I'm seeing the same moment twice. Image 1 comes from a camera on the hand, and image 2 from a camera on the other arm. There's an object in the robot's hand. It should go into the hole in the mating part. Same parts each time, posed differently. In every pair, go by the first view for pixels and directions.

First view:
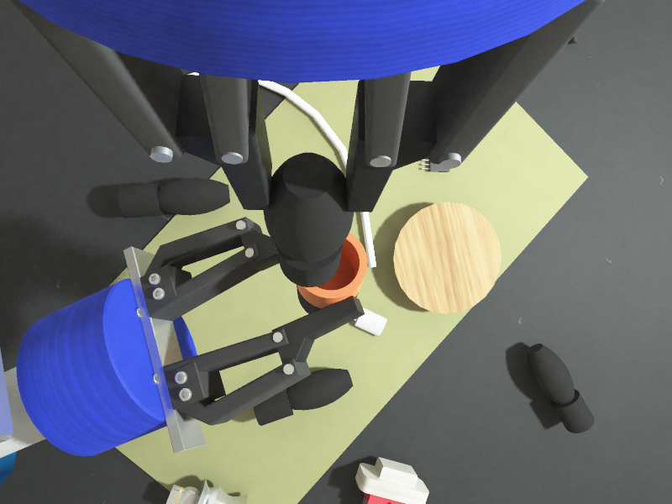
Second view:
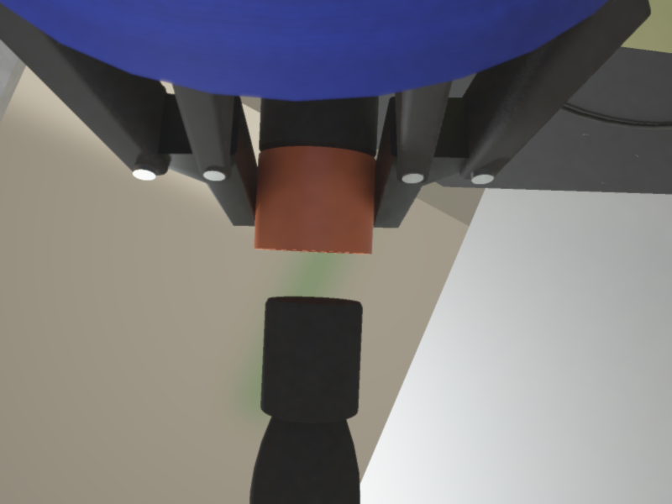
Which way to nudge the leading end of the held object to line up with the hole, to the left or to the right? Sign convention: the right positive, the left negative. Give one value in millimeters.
9
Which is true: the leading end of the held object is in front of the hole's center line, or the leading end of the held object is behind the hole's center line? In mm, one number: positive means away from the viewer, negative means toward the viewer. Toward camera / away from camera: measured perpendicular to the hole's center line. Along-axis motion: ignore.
-3
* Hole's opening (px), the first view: x=330, y=262
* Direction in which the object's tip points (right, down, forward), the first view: [-0.02, 0.29, 0.96]

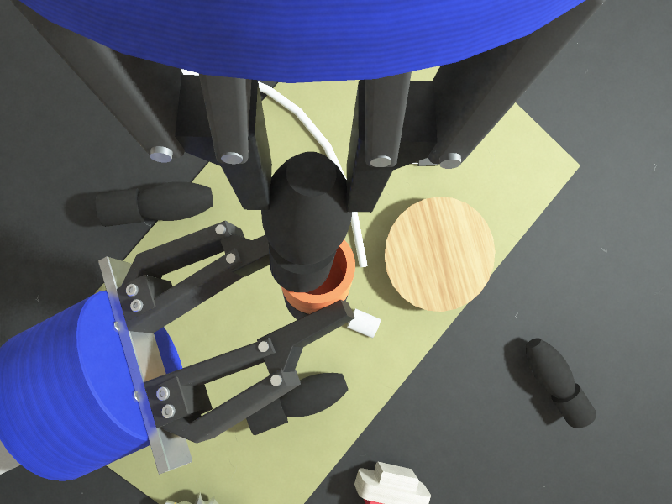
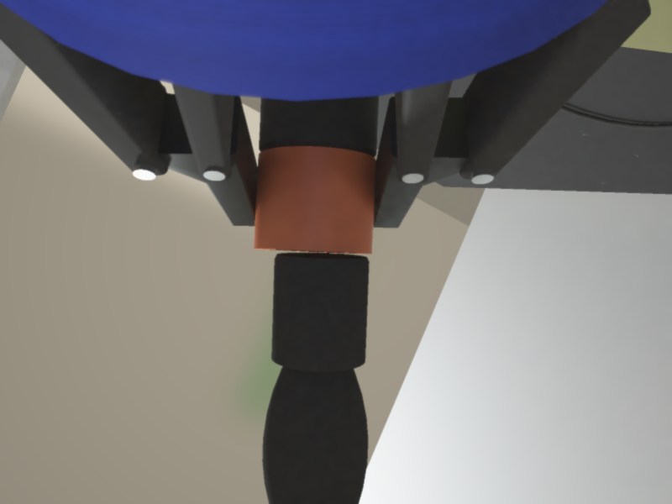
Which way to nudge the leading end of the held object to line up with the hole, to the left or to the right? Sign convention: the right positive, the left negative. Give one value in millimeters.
7
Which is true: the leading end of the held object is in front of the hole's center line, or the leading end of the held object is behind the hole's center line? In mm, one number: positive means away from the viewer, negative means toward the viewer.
0
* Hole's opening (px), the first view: x=316, y=264
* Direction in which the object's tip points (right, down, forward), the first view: [-0.08, 0.33, 0.94]
